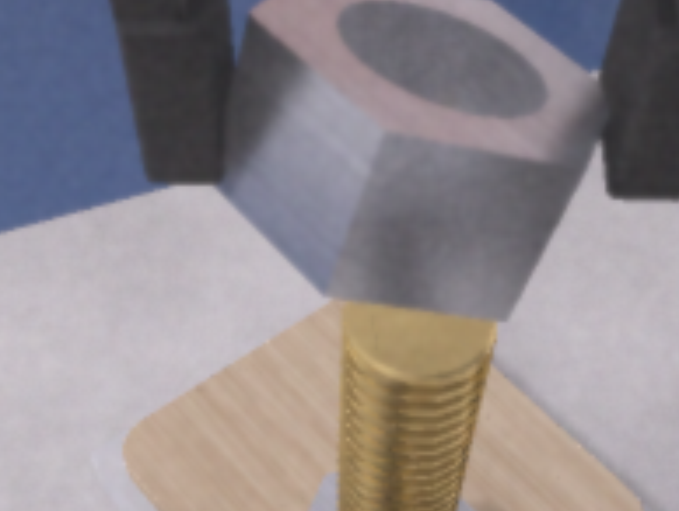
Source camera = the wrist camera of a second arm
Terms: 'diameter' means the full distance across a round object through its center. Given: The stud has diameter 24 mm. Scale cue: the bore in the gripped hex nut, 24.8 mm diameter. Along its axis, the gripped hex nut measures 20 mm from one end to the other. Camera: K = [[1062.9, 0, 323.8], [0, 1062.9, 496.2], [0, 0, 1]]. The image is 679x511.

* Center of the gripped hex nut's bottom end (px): [384, 212]
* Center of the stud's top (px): [420, 315]
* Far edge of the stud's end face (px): [425, 261]
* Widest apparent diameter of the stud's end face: 145 px
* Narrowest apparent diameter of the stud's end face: 112 px
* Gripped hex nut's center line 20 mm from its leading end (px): [442, 59]
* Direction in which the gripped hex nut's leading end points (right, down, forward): [-0.28, 0.66, 0.70]
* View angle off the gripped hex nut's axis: 61°
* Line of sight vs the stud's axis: 40°
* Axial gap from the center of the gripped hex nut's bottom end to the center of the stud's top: 0.028 m
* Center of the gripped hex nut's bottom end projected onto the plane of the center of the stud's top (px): [374, 353]

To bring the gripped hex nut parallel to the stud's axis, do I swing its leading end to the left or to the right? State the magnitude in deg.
Right, 15°

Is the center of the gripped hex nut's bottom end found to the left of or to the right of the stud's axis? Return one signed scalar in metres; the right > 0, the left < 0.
-0.006

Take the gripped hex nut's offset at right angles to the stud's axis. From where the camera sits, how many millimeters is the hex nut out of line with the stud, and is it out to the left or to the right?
6 mm, to the left

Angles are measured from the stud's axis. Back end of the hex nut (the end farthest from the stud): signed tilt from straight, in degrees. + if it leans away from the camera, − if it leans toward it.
15°

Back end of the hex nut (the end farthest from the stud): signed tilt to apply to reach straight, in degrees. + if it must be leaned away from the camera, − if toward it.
-15°

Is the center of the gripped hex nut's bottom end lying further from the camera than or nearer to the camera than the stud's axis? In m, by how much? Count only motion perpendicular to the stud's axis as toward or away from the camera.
Nearer, 0.008 m

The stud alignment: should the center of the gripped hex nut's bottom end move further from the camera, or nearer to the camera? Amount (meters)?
Further, 0.008 m
